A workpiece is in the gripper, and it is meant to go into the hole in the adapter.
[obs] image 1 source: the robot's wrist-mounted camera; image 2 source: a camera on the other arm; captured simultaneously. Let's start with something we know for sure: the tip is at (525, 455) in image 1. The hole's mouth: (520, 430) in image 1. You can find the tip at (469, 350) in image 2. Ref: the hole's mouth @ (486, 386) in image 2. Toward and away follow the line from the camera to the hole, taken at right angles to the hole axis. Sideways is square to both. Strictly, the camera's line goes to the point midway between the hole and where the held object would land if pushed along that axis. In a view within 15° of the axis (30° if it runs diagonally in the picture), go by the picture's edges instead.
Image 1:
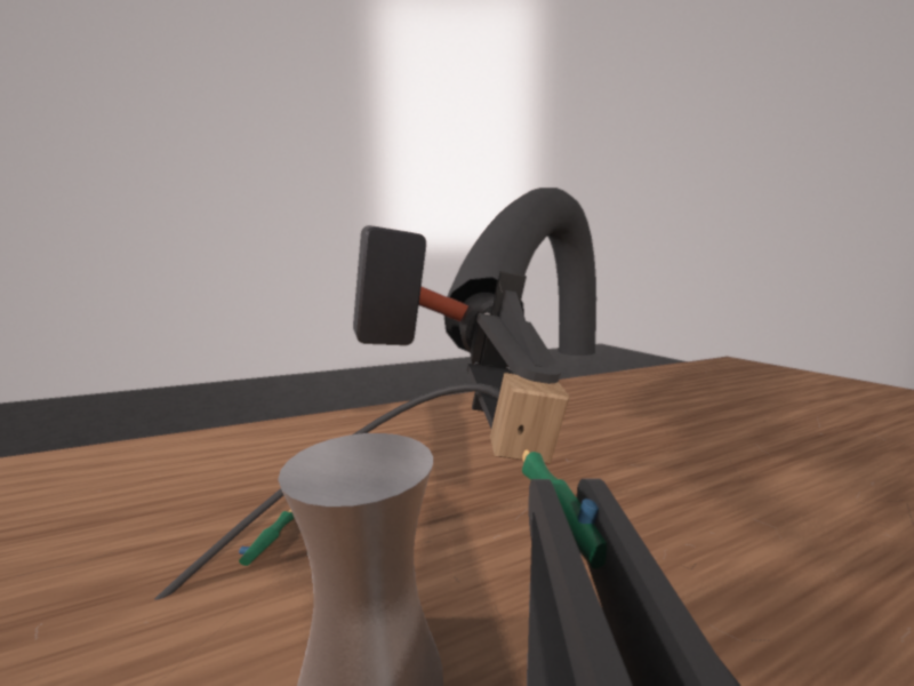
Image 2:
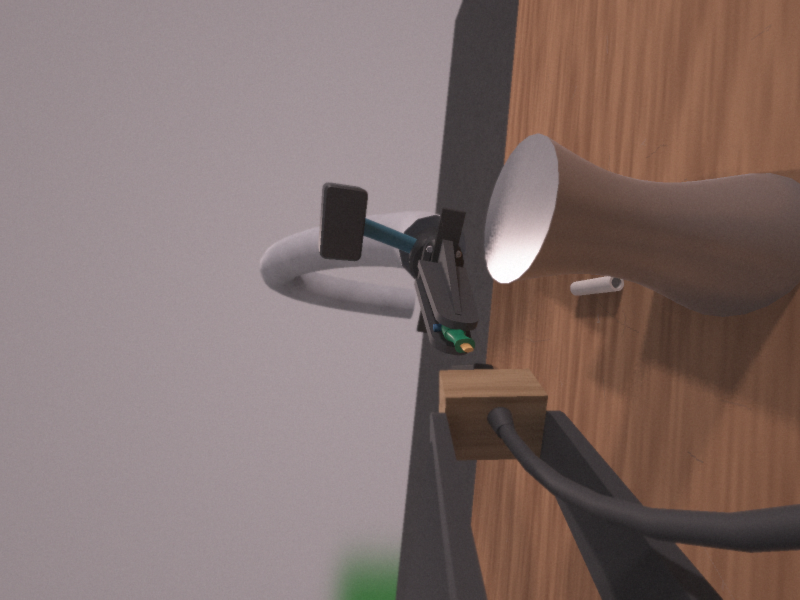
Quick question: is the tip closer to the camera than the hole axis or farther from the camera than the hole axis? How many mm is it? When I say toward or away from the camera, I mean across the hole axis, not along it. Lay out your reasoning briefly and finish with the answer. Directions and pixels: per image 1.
Image 1: tip at (525, 455), hole at (520, 430)
Image 2: tip at (469, 350), hole at (486, 386)
Let g be the gap along the axis, d the offset away from image 1's camera, and s the offset to the right in image 1
s ≈ -1.6 mm
In image 1 it looks 7.8 mm out along the axis: 0.52 g + 0.86 d + 0.01 s = 7.8
In image 2 it looks 14.9 mm out along the axis: 0.58 g - 0.67 d - 0.47 s = 14.9
Solving: g = 20.5 mm, d = -3.3 mm
Final answer: 3.3 mm closer
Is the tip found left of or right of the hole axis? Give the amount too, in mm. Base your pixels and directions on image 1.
1.6 mm left
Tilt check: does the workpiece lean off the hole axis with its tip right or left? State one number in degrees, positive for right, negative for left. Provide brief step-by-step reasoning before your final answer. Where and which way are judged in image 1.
Tip at (525, 455)
30 mm back along its center line: (569, 515)
If it were straight, that would be at (550, 523)
The difference has a component of 20.3 px right
At about 4.08 px/mm, that's 20.3 / 4.08 = 5.0 mm
Its back end leans asin(5.0 / 30) = 10° that way, so its tip points left
Final answer: -10
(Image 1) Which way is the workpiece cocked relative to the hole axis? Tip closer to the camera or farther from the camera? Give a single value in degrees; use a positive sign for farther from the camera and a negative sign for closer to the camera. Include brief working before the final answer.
Tip at (525, 455)
30 mm back along its center line: (569, 515)
If it were straight, that would be at (550, 523)
The difference has a component of 0.6 px closer to the camera
At about 3.32 px/mm, that's 0.6 / 3.32 = 0.2 mm
Its back end leans asin(0.2 / 30) = 0° that way
Final answer: 0
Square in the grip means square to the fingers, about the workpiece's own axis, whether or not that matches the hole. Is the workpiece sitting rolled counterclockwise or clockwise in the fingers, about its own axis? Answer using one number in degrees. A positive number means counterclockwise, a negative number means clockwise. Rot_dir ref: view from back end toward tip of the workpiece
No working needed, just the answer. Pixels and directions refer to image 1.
-15
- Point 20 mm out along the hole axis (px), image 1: (532, 460)
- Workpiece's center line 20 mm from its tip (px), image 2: (456, 335)
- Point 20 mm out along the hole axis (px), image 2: (474, 357)
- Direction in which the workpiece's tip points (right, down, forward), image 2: [0.08, 0.18, -0.98]
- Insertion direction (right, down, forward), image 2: [0.00, 0.32, -0.95]
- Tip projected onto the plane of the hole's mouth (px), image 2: (480, 378)
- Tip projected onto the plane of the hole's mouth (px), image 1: (513, 424)
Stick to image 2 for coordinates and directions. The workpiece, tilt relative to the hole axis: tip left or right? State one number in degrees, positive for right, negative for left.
8
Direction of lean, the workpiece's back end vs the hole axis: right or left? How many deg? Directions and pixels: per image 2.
8° left
